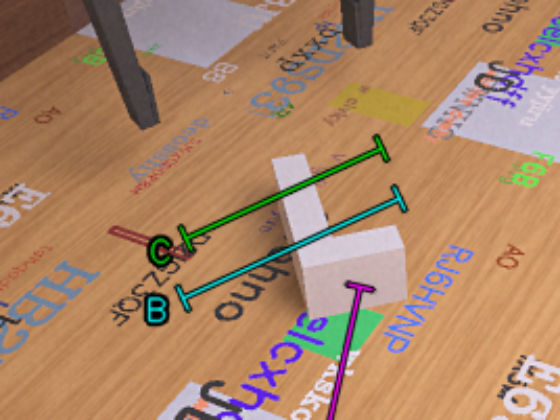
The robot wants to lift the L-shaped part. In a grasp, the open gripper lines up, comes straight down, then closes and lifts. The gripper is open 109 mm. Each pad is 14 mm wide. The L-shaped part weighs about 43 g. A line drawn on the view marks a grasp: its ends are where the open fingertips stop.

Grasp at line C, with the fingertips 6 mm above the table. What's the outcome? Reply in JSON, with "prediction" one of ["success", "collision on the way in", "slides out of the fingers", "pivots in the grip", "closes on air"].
{"prediction": "slides out of the fingers"}
